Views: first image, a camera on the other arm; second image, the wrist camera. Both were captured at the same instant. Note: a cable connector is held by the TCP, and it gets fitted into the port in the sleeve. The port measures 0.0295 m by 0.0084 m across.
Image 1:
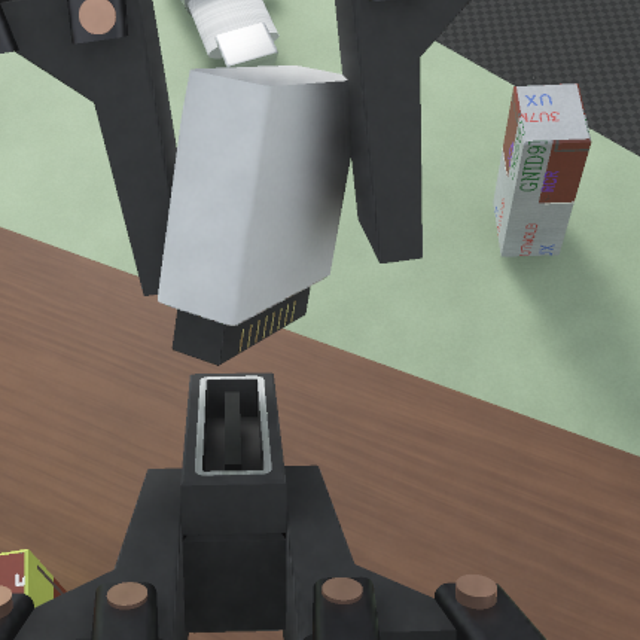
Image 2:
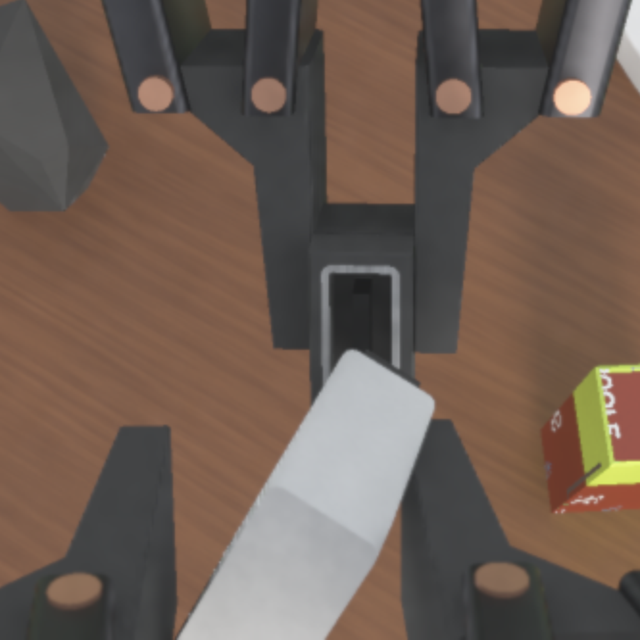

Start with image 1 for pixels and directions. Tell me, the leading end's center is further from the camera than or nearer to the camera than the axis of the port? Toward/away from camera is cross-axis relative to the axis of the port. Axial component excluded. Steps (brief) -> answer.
Image 1: leading end at [243, 331], port at [232, 420]
Image 2: leading end at [340, 452], port at [360, 377]
Let g be the gap along the axis, d the offset away from image 1's camera, and s the offset to the right in image 1
s ≈ 1.8 mm
In image 1 it looks 13.0 mm out along the axis: 0.89 g + 0.45 d = 13.0
In image 2 it looks 9.7 mm out along the axis: 0.42 g + 0.9 d + 0.12 s = 9.7
Solving: g = 12.1 mm, d = 4.9 mm
So: further

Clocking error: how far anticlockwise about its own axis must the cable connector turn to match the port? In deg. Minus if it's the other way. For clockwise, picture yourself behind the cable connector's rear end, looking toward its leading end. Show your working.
Across its leading end, its midline runs from [221, 324] to [266, 339]
Matched to the port, that would run from [218, 328] to [268, 335]
So it's rolled about 29° clockwise
So: 29

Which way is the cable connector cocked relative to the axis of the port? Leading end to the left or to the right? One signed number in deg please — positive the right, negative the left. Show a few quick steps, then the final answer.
Leading end at [243, 331]
30 mm back along its center line: [274, 135]
If it were straight, that would be at [241, 133]
The difference has a component of 33.1 px to the right
At about 7.08 px/mm, that's 33.1 / 7.08 = 4.7 mm
Its rear end leans asin(4.7 / 30) = 9° that way, so its leading end points to the left
So: -9

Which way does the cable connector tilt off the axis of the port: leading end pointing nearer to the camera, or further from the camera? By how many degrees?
1° nearer

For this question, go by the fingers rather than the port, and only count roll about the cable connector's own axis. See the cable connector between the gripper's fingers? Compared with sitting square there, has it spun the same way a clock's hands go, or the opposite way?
It has spun the same way as a clock's hands, by 29°.

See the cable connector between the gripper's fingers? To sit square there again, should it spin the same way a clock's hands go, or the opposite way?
It should spin the opposite way to a clock's hands, by 29°.
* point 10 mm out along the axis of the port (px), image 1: [231, 358]
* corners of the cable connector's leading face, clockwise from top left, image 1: [171, 350], [263, 302], [305, 315], [219, 367]
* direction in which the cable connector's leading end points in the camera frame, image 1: [-0.15, 0.95, 0.26]
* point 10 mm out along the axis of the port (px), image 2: [356, 410]
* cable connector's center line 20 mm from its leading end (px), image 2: [298, 538]
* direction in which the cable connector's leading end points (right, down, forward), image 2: [0.25, -0.23, 0.94]
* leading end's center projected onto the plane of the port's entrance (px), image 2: [347, 410]
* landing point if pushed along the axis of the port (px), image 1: [244, 405]
